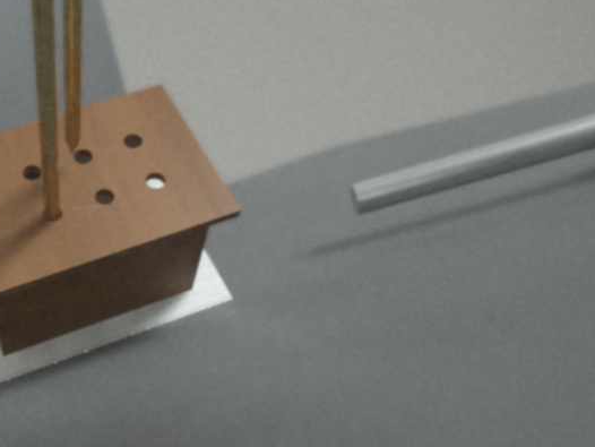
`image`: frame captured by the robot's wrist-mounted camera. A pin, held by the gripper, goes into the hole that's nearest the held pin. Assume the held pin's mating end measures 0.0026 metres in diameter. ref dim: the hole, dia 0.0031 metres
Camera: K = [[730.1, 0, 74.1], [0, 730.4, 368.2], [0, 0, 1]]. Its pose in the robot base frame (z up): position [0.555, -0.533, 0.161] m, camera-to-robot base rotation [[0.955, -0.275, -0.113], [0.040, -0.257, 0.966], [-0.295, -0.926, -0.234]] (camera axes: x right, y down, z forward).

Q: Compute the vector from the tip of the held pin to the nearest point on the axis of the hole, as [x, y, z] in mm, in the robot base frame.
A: [1.9, 0.9, 0.5]

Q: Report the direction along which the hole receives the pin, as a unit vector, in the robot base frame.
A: [-0.22, 0.75, -0.62]

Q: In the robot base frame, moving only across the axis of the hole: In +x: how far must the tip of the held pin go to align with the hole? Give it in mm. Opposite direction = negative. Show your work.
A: Move right ≈ 1.7 mm, along [0.95, 0.04, -0.30]
Move away from the camera ≈ 1.3 mm, along [0.20, 0.66, 0.73]
x: 1.7 × 0.95 + 1.3 × 0.2 = 1.9 mm
Answer: 1.9

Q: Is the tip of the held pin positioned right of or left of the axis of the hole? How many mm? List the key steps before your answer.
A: Leading end at [72, 154], hole at [83, 156]
Gap along the axis ≈ 2.0 mm
Pushed straight in, it lands at [72, 163]
Its miss has a component of 10.6 px left
Scale that way ≈ 6.27 px/mm
Offset = 10.6 / 6.27 = 1.7 mm
Answer: 1.7 mm left

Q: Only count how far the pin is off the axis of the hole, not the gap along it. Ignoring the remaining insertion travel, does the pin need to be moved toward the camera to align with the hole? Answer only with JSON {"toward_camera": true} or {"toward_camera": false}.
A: {"toward_camera": false}

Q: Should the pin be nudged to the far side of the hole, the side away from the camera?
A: Yes

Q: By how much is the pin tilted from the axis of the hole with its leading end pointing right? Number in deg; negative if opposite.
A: 0
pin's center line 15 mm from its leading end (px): [72, 77]
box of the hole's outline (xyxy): [73, 149, 92, 164]
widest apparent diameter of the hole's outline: 19 px
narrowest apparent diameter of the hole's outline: 15 px
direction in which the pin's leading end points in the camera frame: [0.00, 0.44, 0.90]
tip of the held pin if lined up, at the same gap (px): [83, 147]
